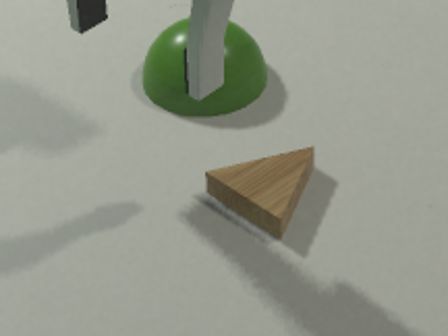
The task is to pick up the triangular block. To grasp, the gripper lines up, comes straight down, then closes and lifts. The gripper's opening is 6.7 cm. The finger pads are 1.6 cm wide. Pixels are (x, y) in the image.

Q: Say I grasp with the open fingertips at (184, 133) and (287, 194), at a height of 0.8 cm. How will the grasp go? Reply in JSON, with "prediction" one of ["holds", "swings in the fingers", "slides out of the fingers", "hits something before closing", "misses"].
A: {"prediction": "hits something before closing"}
